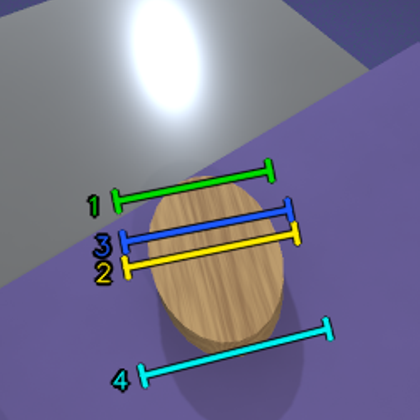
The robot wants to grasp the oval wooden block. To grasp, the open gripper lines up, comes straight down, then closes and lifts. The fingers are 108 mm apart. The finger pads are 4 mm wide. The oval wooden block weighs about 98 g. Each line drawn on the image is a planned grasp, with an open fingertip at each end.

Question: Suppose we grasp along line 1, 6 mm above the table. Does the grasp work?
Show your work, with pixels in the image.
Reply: Open fingertips: (116, 201) and (269, 170)
Way in: clear.
Between the pads: nothing. They close 4 mm to the side of it.
Answer: No
